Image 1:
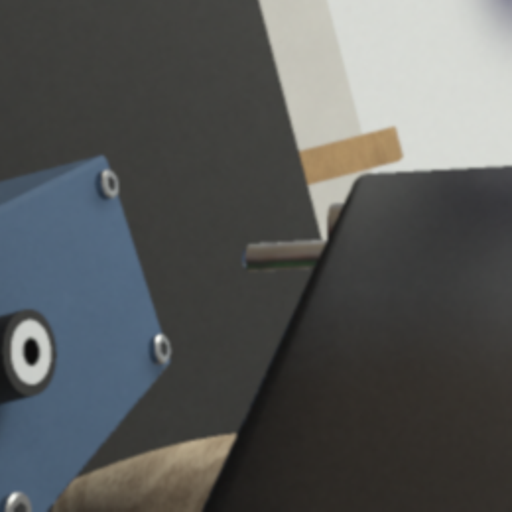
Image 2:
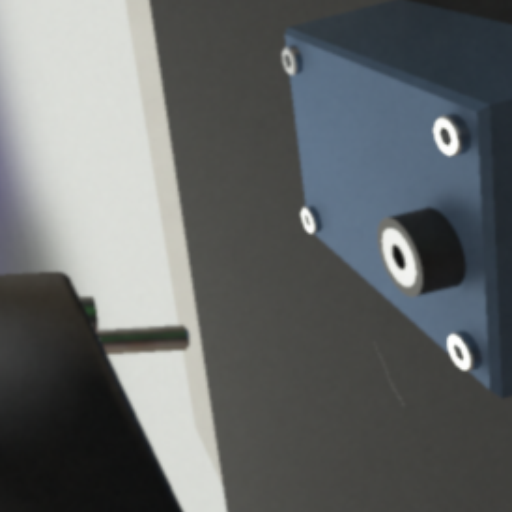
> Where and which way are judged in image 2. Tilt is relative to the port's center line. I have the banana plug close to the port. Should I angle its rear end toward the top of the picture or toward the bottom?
Bottom
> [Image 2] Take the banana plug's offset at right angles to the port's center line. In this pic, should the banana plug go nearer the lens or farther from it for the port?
Nearer
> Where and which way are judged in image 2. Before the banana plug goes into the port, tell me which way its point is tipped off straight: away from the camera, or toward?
Away
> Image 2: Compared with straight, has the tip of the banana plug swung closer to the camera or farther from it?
farther
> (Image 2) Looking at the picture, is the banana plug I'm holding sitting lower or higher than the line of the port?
lower
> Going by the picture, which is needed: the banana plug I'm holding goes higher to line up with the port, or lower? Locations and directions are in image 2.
higher
